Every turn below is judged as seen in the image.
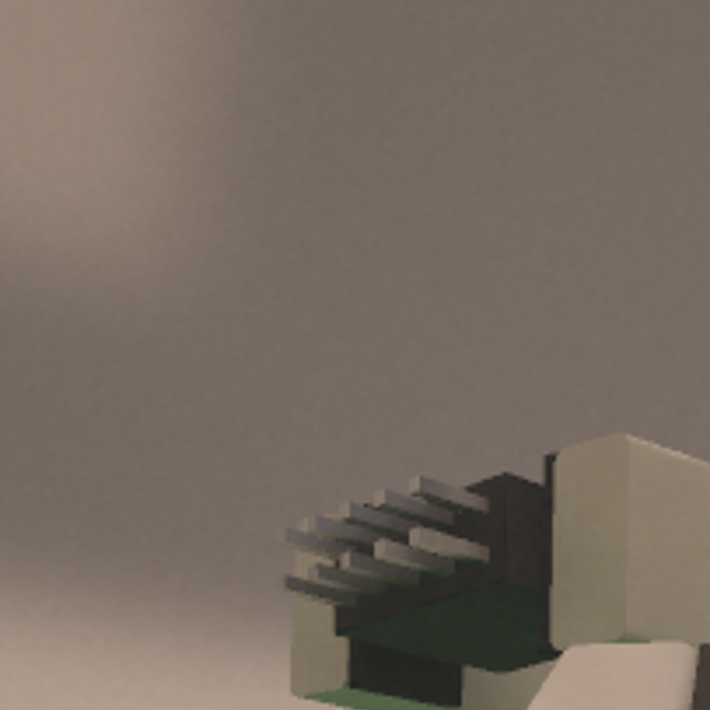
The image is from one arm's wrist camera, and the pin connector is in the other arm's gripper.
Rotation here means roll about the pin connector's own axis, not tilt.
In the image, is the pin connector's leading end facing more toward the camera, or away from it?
toward

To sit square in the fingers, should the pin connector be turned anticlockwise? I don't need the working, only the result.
no
